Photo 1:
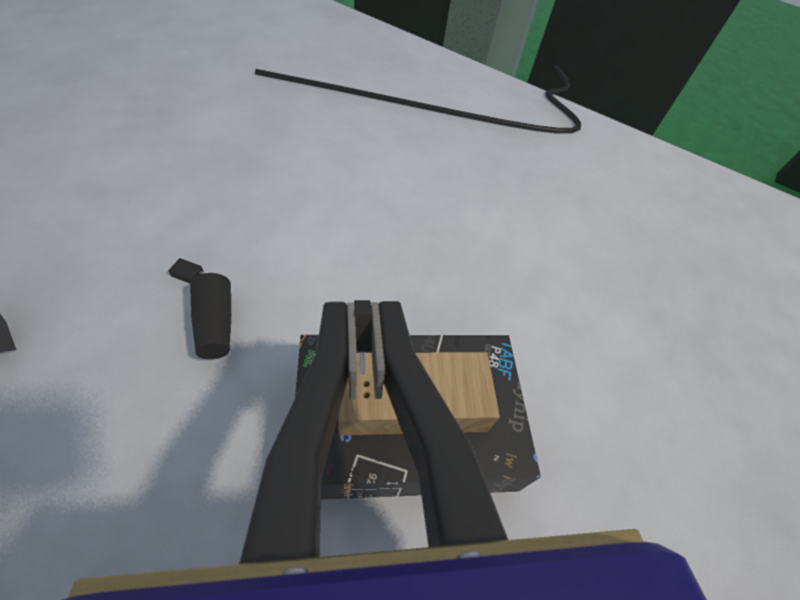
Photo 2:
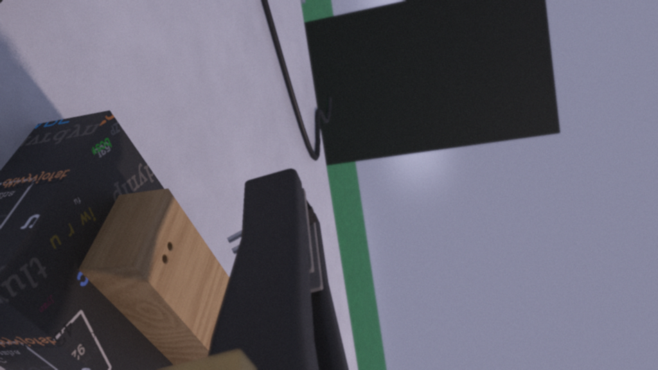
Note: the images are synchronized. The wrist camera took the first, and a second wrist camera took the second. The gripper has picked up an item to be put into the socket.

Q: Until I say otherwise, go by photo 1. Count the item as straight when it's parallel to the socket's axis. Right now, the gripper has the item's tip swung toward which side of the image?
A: Right

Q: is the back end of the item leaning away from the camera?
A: yes

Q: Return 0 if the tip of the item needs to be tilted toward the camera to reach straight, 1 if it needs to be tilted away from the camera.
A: 1

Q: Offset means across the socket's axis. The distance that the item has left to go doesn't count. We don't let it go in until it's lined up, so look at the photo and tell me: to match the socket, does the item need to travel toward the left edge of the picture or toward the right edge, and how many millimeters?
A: Toward the right edge, 2.2 mm

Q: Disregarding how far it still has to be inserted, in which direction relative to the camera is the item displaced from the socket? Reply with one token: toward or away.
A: toward

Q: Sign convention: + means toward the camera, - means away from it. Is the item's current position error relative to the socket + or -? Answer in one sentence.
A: The error is +.

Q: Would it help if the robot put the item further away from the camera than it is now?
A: Yes
